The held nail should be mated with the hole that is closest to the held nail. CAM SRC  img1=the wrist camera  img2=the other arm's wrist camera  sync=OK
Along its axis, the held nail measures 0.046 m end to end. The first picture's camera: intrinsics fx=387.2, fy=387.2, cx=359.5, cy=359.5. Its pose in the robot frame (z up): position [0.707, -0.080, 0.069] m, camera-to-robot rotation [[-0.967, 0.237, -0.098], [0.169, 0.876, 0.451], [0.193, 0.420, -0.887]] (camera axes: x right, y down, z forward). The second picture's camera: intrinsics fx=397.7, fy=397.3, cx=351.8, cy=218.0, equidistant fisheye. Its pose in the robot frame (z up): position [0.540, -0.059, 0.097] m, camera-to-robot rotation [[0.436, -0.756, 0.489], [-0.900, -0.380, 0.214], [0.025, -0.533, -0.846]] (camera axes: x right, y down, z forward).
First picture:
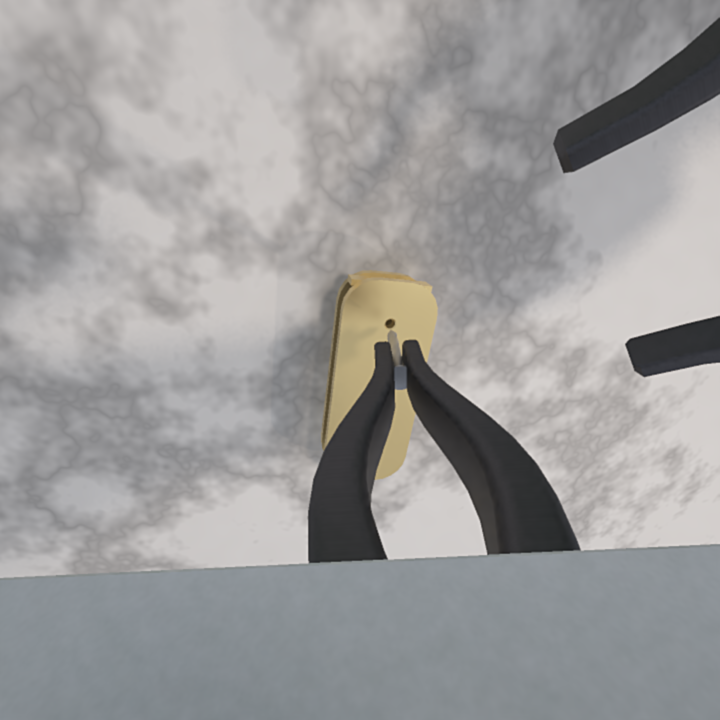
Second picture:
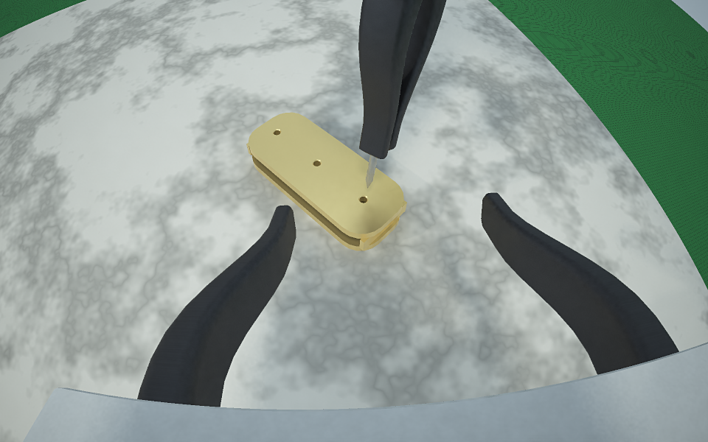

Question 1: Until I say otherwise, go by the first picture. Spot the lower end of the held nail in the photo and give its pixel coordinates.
(390, 330)
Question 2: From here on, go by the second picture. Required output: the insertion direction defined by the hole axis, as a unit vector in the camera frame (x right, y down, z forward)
[-0.02, 0.53, 0.85]
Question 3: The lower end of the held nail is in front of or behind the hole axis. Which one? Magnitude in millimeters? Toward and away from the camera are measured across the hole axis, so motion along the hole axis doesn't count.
Behind, 1.7 mm
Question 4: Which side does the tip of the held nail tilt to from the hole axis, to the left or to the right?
Left
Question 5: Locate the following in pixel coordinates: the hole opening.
(363, 199)
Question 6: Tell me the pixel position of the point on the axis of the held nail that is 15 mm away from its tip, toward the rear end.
(371, 169)
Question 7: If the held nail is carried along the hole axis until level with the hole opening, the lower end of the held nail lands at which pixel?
(366, 197)
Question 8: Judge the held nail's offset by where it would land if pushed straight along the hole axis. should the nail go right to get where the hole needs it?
no
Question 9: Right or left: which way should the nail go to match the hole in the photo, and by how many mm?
Left, 1.9 mm
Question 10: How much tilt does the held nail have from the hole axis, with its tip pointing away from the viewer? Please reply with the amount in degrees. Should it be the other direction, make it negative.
-10
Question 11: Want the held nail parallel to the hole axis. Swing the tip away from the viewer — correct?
Yes
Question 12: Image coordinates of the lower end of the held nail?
(367, 187)
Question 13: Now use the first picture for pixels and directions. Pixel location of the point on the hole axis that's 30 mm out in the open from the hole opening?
(409, 348)
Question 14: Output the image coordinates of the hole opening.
(390, 324)
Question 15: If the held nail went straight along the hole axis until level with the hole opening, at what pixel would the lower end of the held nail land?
(385, 323)
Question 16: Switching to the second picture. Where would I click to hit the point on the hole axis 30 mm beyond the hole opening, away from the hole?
(366, 167)
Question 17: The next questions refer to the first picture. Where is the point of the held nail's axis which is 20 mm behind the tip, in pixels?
(394, 348)
